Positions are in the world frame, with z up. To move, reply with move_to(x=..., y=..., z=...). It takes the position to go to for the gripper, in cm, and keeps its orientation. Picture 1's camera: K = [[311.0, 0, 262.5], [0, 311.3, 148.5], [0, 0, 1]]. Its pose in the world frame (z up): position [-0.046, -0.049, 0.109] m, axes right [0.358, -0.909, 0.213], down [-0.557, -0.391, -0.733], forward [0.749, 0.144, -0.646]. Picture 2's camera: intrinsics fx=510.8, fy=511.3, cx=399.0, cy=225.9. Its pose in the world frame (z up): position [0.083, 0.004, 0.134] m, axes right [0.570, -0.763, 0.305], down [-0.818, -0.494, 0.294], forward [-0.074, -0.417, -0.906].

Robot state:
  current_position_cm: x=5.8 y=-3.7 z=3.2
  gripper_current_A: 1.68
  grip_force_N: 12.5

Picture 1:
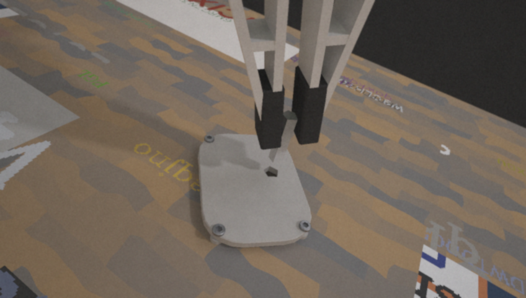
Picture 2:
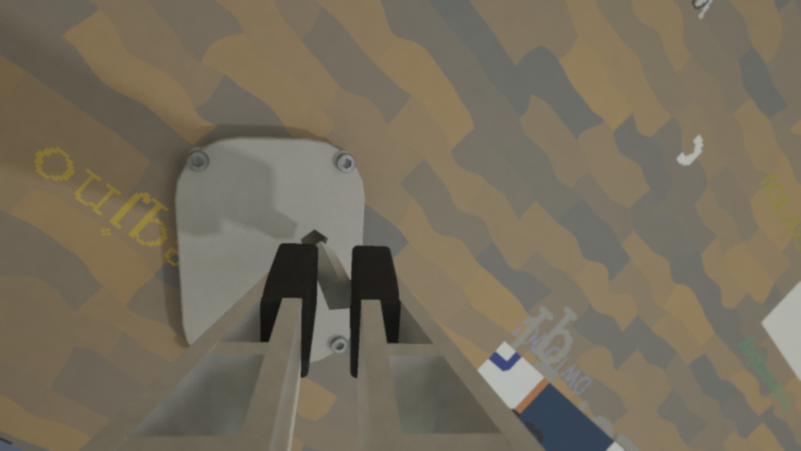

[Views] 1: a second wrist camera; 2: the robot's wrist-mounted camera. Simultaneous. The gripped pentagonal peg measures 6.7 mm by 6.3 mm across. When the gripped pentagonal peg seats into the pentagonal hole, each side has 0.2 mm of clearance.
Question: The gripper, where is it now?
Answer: x=5.8 y=-3.7 z=3.2
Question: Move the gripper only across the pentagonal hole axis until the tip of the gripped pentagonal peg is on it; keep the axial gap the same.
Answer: move_to(x=5.8, y=-3.7, z=3.2)
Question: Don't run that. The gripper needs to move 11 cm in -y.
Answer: move_to(x=5.8, y=-14.7, z=3.2)
